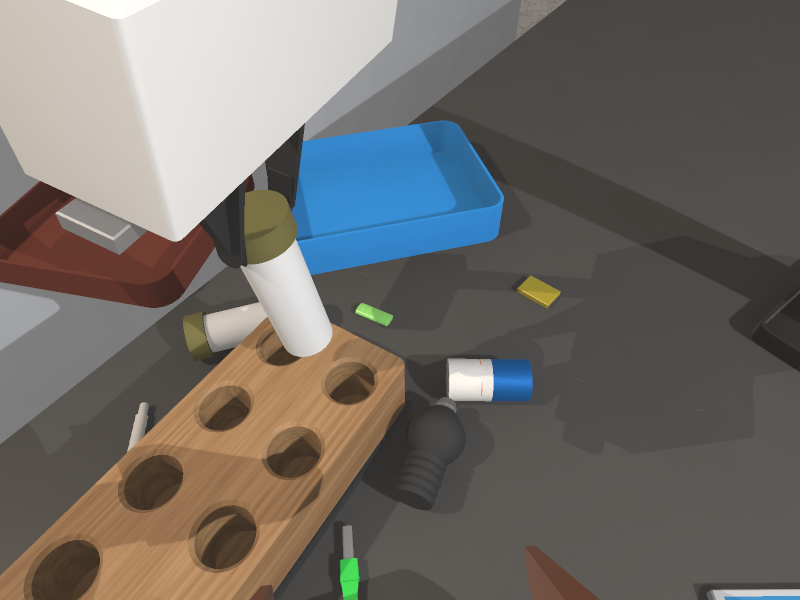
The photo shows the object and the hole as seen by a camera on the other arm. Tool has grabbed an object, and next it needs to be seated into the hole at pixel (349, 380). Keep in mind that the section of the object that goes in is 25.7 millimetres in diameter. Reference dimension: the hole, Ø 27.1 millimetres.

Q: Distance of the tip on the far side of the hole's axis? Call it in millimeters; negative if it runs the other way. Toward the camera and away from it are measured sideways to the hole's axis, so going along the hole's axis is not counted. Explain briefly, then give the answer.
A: Tip at (308, 336), hole at (349, 380)
Gap along the axis ≈ 29.2 mm
Pushed straight in, it lands at (316, 369)
Its miss has a component of 17.6 px away from the camera
Scale that way ≈ 1.52 px/mm
Offset = 17.6 / 1.52 = 11.6 mm
Answer: 11.6

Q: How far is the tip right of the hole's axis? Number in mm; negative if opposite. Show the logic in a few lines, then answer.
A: Tip at (308, 336), hole at (349, 380)
Gap along the axis ≈ 29.2 mm
Pushed straight in, it lands at (316, 369)
Its miss has a component of 30.5 px left
Scale that way ≈ 1.85 px/mm
Offset = 30.5 / 1.85 = 16.5 mm
Answer: -16.5

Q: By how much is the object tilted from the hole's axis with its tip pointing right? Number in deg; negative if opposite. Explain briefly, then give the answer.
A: Tip at (308, 336)
50 mm back along its center line: (276, 269)
If it were straight, that would be at (291, 266)
The difference has a component of 15.5 px left
At about 2.33 px/mm, that's 15.5 / 2.33 = 6.7 mm
Its top leans asin(6.7 / 50) = 8° that way, so its tip points right
Answer: 8

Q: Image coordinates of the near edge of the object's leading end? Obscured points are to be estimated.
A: (311, 354)

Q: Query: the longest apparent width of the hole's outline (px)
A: 50 px

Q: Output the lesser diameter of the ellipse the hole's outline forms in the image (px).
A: 42 px

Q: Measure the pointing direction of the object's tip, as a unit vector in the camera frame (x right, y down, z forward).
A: [0.15, 0.64, 0.75]

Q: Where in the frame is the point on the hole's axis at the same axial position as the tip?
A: (344, 347)
